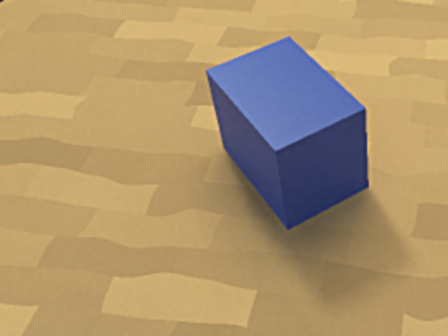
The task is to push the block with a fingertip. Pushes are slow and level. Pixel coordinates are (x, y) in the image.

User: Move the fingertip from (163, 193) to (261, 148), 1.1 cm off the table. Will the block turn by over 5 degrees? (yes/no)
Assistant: no
